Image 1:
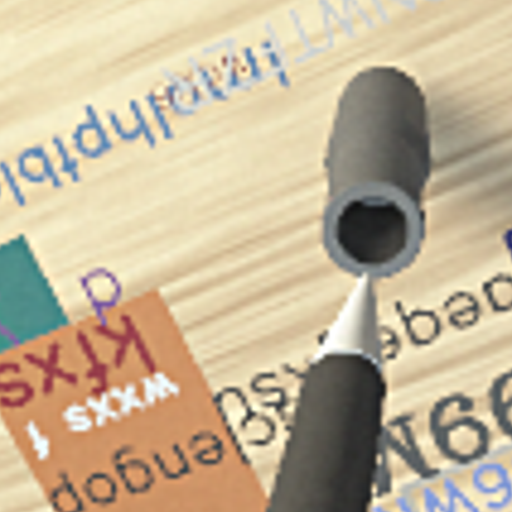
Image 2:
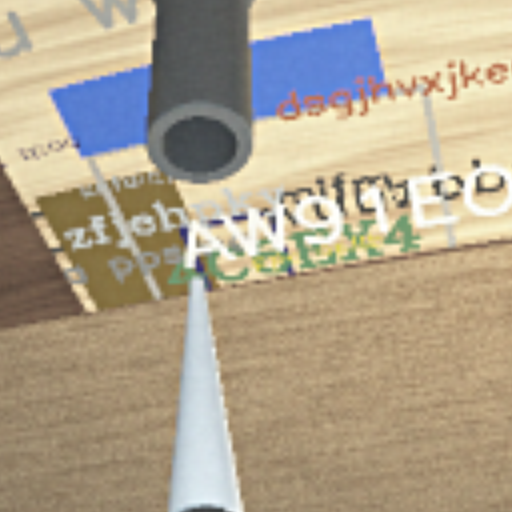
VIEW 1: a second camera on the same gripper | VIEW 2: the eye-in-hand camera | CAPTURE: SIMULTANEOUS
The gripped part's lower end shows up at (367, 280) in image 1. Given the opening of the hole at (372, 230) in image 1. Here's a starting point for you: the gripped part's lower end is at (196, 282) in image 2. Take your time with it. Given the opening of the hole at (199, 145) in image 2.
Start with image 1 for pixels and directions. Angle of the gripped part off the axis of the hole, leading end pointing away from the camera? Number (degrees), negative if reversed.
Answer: -1
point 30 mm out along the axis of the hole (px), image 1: (368, 280)
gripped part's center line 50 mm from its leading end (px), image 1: (341, 403)
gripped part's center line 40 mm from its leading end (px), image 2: (204, 497)
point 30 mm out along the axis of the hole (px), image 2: (197, 267)
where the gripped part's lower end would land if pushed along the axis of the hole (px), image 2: (199, 149)
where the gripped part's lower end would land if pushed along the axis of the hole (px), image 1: (371, 226)
